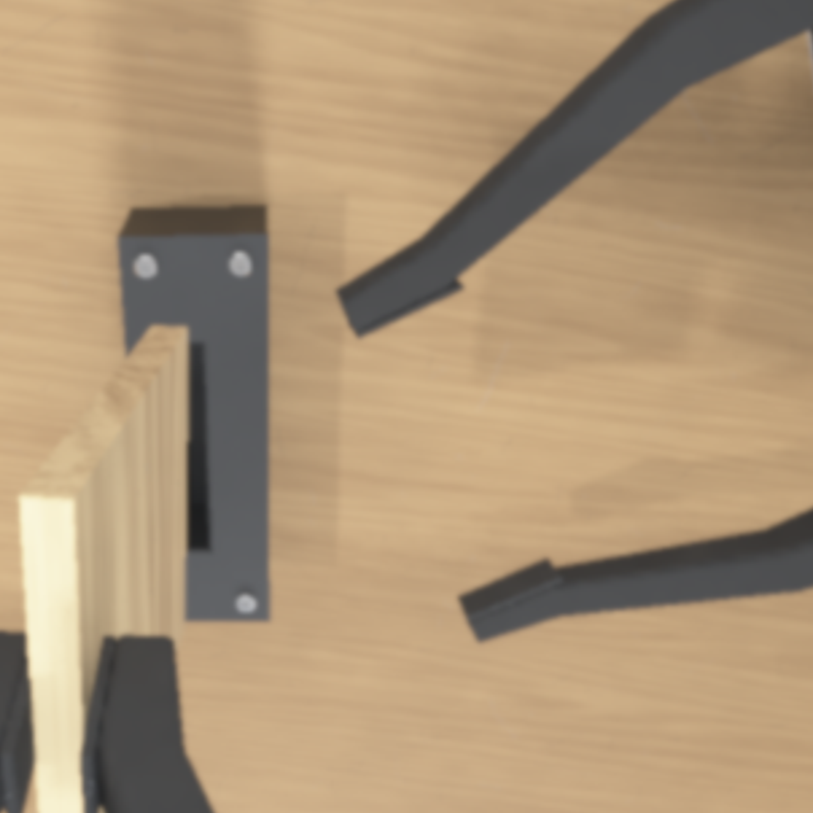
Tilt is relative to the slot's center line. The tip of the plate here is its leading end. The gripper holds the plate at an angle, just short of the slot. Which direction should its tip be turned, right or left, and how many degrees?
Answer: Left, 6 degrees
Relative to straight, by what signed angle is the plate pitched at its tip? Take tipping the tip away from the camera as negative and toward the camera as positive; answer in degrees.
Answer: -2°
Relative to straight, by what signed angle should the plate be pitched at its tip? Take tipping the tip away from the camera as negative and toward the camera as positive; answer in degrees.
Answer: +2°
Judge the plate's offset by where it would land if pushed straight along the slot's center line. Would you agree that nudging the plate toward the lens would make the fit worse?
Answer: Yes
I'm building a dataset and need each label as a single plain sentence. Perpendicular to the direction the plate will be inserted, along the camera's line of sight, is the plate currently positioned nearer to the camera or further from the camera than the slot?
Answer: It is positioned nearer to the camera.
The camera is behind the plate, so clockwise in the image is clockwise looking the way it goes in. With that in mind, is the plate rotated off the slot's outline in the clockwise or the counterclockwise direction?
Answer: It's rotated off in the clockwise direction.
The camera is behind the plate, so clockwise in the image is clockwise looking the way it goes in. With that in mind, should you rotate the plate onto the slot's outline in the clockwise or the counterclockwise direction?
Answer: Rotate it in the counterclockwise direction.
